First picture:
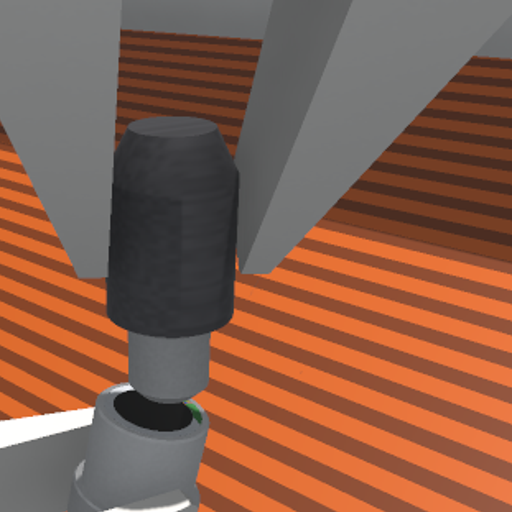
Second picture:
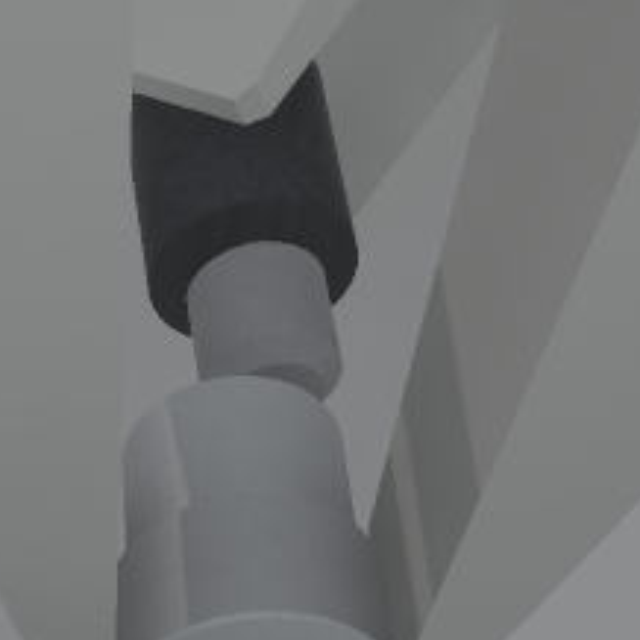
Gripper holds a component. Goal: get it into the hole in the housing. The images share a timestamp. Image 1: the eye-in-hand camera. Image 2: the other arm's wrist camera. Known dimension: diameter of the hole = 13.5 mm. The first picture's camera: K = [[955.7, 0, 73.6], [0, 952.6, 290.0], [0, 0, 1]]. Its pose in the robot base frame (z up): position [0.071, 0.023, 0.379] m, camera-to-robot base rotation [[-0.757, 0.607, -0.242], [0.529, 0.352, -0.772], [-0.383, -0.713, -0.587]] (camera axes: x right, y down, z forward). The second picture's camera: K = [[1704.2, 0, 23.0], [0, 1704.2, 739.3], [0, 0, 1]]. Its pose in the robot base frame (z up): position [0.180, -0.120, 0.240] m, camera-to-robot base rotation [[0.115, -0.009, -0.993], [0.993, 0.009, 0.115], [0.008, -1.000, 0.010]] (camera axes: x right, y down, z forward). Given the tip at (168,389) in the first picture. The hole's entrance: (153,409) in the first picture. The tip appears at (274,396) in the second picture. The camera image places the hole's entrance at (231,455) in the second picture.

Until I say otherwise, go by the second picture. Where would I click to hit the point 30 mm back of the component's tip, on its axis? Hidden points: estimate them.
(230,148)

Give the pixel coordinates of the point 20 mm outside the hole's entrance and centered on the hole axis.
(216,304)

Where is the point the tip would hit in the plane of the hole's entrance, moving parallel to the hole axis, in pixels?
(280,447)

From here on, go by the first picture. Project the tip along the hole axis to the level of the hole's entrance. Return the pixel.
(160,423)

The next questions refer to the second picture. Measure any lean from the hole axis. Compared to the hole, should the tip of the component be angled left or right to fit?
Left.

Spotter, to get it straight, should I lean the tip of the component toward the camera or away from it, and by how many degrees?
Toward the camera, 10°

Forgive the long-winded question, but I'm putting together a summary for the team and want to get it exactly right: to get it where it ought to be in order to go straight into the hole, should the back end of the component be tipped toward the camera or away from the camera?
Away
